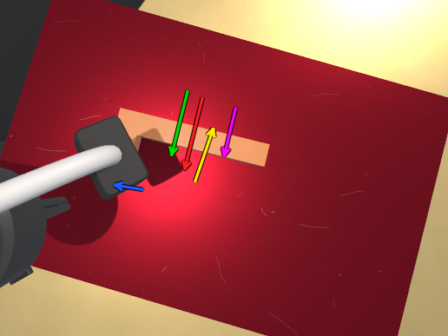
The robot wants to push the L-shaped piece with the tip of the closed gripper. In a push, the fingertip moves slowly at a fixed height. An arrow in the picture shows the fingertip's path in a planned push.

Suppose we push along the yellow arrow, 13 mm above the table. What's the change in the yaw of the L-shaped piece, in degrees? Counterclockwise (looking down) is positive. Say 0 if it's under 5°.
21
